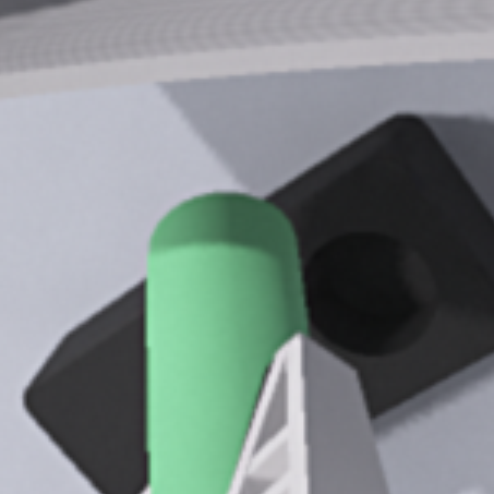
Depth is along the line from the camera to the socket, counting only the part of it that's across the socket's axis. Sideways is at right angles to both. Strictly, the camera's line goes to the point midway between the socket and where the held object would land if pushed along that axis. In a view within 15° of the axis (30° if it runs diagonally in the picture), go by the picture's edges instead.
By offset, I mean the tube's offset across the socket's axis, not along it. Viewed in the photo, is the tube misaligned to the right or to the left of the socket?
Left

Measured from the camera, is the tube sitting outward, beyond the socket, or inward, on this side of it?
Inward

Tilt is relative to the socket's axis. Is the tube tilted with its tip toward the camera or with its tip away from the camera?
It's tilted 6° with its tip toward the camera.

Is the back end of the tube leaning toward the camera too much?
No

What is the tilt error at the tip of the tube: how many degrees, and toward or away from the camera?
6° toward the camera

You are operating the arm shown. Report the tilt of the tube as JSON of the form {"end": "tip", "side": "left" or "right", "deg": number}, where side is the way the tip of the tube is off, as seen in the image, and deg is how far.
{"end": "tip", "side": "left", "deg": 21}

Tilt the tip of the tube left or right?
Right

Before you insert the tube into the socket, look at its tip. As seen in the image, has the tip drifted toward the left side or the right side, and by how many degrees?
The left side, 21 degrees
